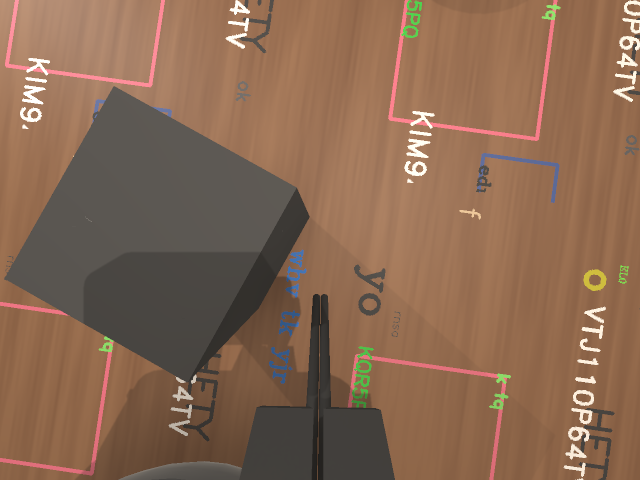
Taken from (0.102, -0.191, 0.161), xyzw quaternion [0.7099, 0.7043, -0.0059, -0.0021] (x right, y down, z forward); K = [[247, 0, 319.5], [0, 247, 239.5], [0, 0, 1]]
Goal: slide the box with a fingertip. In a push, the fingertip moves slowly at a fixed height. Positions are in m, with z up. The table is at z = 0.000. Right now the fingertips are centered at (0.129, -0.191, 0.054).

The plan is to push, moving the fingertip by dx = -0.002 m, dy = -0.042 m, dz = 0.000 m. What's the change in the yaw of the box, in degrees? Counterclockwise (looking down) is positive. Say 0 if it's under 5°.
-15
